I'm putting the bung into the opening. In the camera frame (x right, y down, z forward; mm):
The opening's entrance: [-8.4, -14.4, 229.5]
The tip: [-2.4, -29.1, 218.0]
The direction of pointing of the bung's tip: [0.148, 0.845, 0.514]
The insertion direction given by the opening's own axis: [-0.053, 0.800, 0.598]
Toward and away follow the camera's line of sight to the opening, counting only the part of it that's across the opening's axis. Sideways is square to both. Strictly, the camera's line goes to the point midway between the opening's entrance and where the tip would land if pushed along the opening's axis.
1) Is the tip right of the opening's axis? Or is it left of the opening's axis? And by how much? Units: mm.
right, 5.0 mm
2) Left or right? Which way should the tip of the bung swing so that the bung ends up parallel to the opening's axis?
left
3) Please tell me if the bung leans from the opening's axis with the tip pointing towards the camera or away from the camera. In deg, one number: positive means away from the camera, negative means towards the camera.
-6
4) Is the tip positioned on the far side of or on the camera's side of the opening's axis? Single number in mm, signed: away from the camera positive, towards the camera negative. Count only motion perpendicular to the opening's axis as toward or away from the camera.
-0.4
